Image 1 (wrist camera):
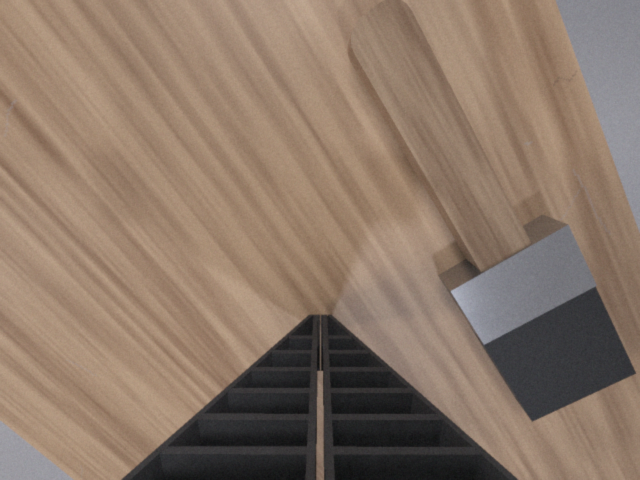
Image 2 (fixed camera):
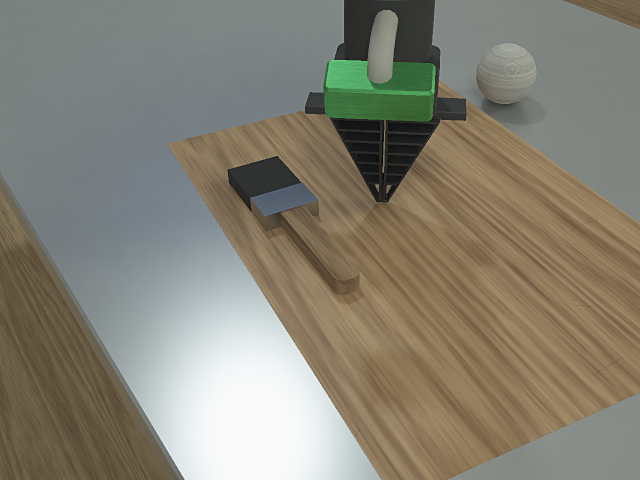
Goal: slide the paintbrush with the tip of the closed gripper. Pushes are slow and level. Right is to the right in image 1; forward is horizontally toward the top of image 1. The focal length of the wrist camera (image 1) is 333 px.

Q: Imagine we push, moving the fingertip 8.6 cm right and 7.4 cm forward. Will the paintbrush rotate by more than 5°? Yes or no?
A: Yes
